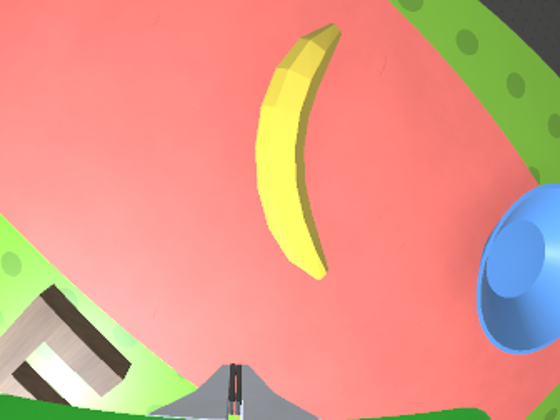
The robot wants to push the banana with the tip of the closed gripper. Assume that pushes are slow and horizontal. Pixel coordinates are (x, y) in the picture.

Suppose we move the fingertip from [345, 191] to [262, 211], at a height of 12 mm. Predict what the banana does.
It slides, and turns clockwise by about 30° (seen from above).
